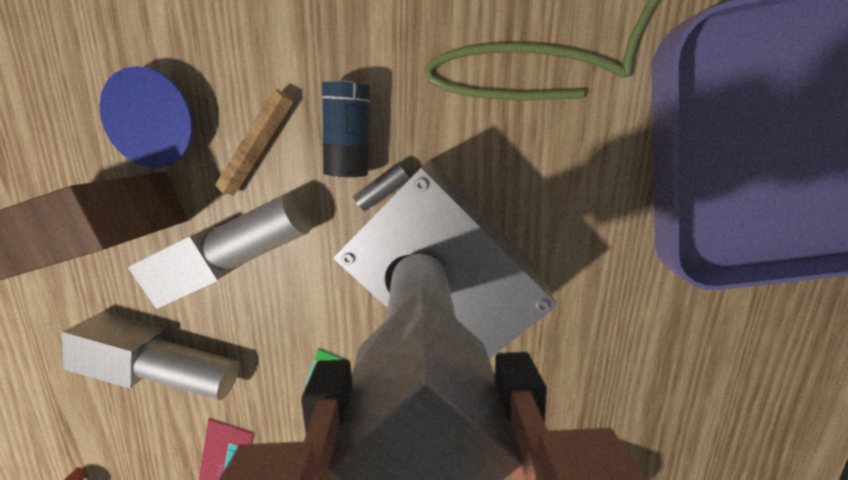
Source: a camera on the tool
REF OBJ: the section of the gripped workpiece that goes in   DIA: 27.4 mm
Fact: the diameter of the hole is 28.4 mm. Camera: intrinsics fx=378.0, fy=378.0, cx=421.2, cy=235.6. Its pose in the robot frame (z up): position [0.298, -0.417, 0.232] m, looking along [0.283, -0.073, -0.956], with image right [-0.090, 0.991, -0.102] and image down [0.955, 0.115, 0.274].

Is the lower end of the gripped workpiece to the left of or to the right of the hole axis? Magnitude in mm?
Right, 3.8 mm
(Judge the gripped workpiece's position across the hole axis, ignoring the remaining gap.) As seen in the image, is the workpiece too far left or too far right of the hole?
Too far right
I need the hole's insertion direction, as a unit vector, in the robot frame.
[0.00, 0.00, -1.00]
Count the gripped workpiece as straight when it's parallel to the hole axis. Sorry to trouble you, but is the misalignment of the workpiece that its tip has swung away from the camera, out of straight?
Yes
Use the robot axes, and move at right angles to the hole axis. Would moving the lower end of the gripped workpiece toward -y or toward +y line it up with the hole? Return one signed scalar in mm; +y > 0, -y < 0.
-4.4
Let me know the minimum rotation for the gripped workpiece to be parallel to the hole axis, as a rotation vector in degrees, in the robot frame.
[7, 2, 0]
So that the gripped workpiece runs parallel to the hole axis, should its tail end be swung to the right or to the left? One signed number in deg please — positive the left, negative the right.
6
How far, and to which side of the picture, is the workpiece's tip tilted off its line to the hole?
6° to the left
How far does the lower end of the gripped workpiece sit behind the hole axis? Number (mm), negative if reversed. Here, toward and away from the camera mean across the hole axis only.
-3.5
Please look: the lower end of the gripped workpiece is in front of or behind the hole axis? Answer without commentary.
In front
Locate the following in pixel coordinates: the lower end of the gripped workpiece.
(419, 280)
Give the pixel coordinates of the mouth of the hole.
(411, 280)
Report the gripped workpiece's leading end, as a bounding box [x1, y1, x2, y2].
[392, 254, 446, 305]
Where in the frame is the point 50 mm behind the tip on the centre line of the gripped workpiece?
(421, 329)
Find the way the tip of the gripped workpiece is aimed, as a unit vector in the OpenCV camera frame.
[-0.02, -0.26, 0.97]
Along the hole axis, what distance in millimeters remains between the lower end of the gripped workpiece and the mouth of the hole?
4.6 mm
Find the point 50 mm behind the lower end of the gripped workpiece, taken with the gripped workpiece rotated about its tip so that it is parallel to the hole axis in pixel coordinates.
(404, 331)
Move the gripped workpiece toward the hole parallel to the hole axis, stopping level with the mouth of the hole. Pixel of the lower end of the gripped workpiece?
(420, 276)
